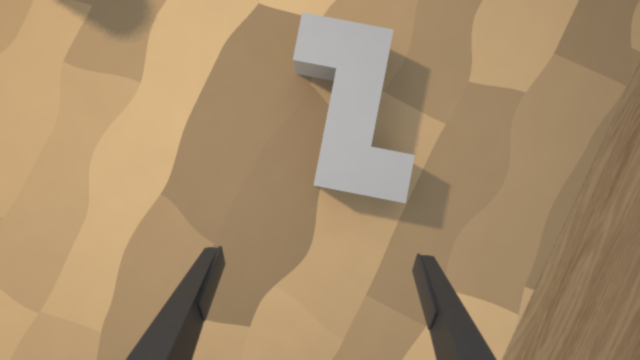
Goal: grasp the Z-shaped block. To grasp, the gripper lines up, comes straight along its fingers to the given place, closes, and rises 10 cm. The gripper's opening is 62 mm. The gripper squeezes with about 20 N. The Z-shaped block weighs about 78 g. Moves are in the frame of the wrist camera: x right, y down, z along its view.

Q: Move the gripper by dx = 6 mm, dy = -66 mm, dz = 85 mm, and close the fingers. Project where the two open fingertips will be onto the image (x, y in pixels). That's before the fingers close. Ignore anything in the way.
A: (277, 110) and (381, 114)

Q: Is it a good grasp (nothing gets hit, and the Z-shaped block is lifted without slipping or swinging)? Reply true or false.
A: true
